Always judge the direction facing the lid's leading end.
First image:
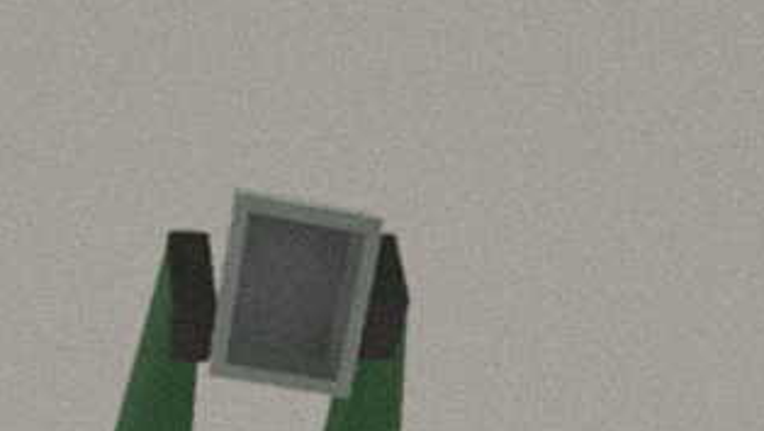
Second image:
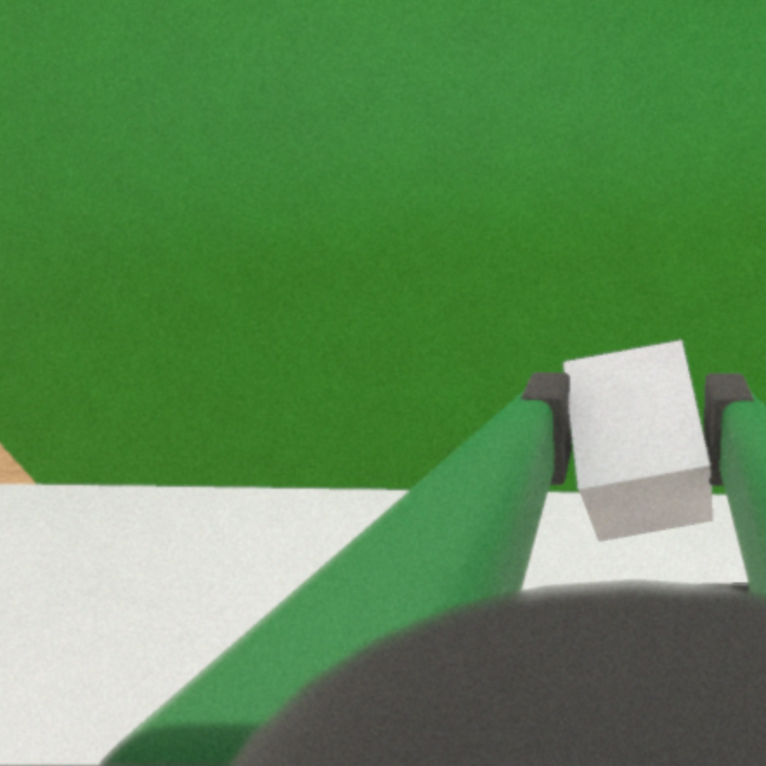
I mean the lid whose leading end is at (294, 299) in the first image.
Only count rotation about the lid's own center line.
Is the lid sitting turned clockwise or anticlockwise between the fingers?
clockwise

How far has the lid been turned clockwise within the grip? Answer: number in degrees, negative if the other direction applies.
8.7
